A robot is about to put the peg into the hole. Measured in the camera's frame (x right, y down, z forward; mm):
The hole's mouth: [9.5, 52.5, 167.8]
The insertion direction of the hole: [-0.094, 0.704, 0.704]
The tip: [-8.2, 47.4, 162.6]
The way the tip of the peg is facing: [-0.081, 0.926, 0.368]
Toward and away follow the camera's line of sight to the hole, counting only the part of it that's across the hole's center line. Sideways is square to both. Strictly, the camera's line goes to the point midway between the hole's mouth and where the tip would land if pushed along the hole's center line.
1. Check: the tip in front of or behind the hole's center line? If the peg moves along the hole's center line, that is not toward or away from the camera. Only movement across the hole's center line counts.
In front

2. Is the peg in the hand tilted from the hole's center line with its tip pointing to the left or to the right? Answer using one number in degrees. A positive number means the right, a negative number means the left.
4

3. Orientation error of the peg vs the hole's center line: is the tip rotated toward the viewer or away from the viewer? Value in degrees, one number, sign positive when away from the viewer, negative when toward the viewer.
-23

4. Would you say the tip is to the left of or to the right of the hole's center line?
Left
